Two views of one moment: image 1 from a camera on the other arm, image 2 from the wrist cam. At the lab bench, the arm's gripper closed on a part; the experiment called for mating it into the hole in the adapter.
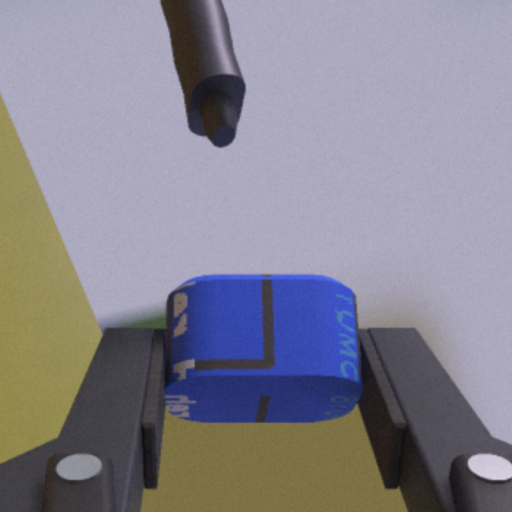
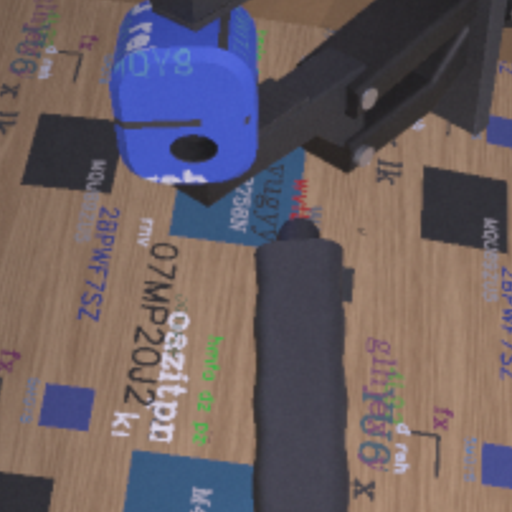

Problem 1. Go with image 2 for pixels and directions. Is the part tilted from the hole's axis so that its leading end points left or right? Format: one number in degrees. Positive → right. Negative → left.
-1

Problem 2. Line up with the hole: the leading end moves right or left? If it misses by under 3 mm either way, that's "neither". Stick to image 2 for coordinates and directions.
left

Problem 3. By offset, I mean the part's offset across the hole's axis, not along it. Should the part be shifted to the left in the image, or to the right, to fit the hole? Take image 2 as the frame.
It should be shifted to the left.

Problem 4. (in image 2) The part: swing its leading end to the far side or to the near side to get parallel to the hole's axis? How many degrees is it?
11 degrees to the far side

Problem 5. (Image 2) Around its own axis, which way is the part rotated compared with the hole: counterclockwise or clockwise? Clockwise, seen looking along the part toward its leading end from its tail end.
counterclockwise

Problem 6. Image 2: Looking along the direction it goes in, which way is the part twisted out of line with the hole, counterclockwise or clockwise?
It's twisted 6° counterclockwise out of line.

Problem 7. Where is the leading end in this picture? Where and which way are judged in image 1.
[223, 137]

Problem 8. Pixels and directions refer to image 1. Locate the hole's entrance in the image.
[226, 299]

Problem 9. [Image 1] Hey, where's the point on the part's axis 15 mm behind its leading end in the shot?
[203, 54]

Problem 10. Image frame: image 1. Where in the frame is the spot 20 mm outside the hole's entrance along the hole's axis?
[225, 188]

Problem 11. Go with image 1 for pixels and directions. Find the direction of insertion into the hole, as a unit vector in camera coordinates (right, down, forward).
[0.00, 0.93, -0.37]

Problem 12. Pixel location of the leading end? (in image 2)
[298, 224]

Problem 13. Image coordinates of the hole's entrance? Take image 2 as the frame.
[193, 149]

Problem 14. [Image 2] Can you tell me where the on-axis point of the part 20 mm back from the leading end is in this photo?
[299, 340]

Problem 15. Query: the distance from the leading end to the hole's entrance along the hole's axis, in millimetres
17

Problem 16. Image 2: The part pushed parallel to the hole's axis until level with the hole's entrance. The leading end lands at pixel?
[298, 150]

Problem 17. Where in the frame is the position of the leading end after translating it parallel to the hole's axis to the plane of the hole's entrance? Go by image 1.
[224, 244]
